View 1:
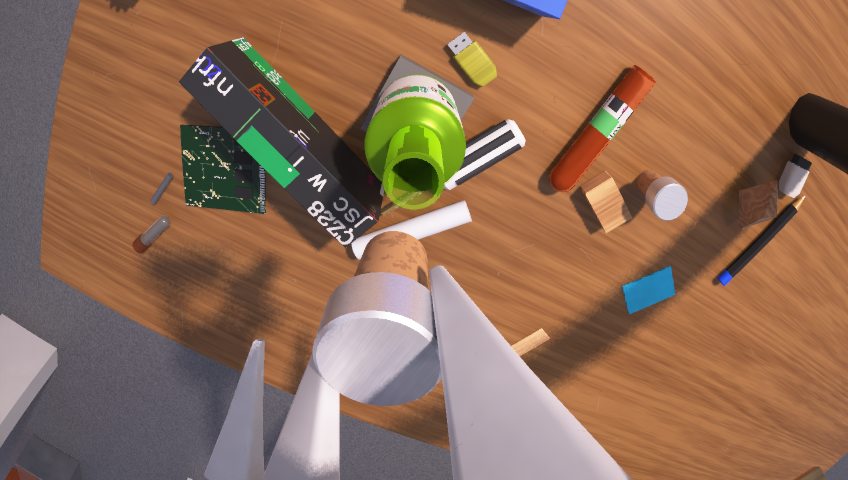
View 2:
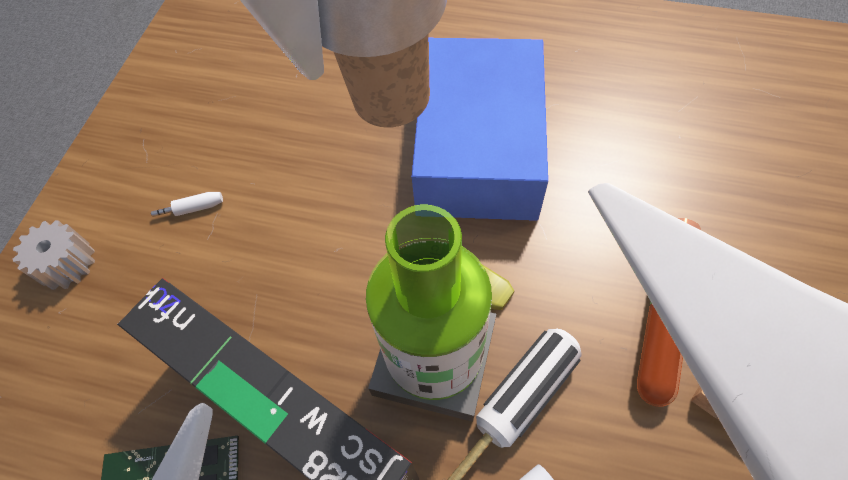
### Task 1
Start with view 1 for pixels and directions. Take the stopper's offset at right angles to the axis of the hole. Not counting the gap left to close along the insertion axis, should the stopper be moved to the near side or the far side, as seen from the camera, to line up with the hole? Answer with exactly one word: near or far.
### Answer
far
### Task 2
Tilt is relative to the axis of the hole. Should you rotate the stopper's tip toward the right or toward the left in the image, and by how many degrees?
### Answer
Toward the left, 2°
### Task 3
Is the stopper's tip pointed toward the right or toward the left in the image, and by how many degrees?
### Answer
Toward the right, 2°
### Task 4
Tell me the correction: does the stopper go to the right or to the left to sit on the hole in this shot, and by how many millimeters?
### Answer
To the right, 4.2 millimeters
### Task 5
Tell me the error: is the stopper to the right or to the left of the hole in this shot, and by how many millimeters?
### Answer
To the left, 4.2 millimeters
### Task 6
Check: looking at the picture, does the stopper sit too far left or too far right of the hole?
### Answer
Too far left
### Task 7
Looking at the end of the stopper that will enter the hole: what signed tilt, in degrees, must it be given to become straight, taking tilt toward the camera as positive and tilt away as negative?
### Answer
-2°
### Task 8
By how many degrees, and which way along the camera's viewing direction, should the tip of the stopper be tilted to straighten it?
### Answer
2° away from the camera
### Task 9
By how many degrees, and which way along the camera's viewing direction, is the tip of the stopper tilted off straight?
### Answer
2° toward the camera
